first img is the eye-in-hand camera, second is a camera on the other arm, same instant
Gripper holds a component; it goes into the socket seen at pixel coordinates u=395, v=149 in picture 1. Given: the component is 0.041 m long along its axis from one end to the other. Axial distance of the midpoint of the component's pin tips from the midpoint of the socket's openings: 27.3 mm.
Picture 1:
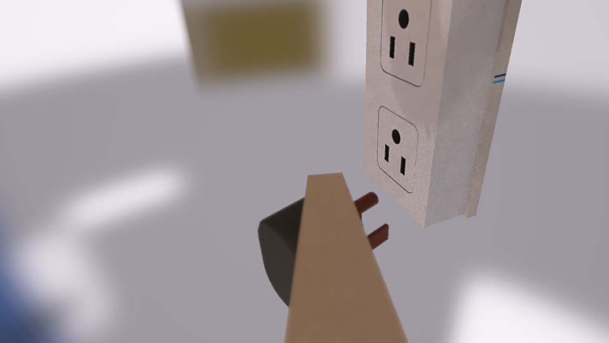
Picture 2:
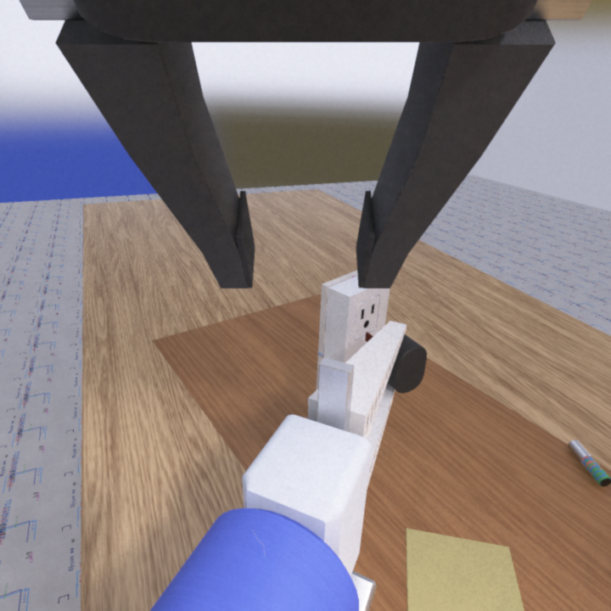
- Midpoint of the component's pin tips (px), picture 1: (374, 210)
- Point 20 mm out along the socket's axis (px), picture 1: (353, 159)
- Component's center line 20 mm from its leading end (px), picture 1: (331, 237)
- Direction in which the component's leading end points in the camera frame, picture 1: [0.78, -0.38, 0.49]
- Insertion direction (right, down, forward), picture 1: [0.93, -0.24, 0.27]
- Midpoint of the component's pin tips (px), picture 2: (373, 340)
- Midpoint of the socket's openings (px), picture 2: (367, 317)
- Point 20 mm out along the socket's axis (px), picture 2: (388, 327)
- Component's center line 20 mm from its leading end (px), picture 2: (391, 354)
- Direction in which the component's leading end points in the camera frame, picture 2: [-0.47, -0.40, 0.79]
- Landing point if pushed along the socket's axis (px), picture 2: (342, 325)
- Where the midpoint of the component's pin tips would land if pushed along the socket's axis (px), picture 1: (438, 190)

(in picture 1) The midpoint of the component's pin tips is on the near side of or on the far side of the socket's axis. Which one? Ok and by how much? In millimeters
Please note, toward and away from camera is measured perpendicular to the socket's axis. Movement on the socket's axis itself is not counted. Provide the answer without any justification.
21.1 mm to the near side

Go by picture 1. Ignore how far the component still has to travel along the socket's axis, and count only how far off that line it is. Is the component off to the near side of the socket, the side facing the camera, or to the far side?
near

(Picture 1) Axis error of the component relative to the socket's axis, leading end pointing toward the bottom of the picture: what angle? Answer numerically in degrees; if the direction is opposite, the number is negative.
-11

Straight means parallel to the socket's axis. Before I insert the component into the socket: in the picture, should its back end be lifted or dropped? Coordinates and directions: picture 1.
Lifted

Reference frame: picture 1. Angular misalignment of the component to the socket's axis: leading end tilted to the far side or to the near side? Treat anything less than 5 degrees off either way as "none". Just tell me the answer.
Far side

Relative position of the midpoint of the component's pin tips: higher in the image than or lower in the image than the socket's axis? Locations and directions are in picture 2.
Lower

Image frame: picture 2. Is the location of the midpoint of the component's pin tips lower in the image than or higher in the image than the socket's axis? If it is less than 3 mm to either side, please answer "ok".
Lower
